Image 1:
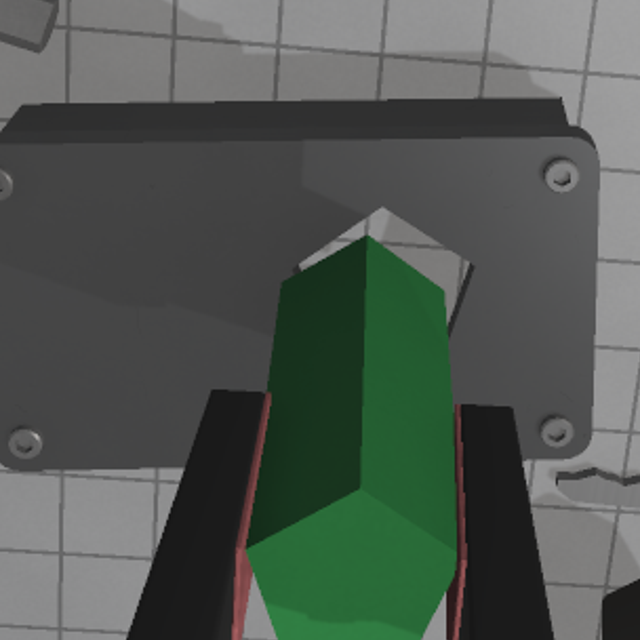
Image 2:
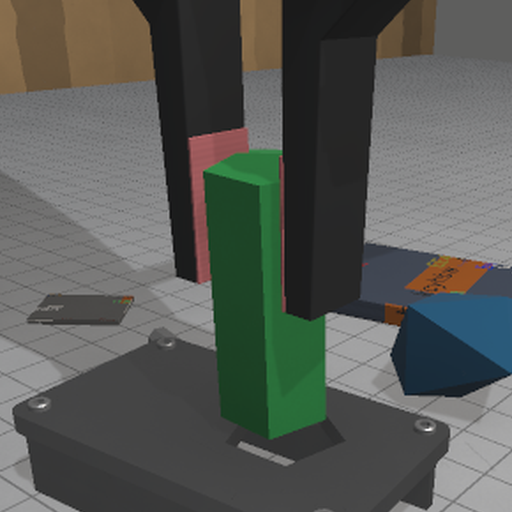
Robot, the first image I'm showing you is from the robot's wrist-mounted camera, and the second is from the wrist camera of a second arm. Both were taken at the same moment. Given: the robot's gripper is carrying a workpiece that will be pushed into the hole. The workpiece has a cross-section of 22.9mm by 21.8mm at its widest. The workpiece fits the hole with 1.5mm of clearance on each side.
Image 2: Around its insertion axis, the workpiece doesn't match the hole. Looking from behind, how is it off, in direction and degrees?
Clockwise by 5°
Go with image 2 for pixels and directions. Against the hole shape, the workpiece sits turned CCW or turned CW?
CW
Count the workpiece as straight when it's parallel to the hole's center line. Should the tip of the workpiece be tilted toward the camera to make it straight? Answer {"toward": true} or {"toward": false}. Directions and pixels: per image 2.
{"toward": true}
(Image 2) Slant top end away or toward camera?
away
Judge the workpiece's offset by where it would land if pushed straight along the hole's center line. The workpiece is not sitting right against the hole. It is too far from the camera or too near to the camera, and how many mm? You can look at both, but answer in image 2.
Too far from the camera, by 2 mm.
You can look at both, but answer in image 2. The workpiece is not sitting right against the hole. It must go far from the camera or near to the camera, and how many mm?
Near to the camera, by 2 mm.
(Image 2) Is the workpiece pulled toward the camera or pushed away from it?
pushed
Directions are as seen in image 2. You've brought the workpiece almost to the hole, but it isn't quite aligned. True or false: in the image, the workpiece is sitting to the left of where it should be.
True
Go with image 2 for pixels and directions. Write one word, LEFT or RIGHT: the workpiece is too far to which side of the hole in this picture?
LEFT
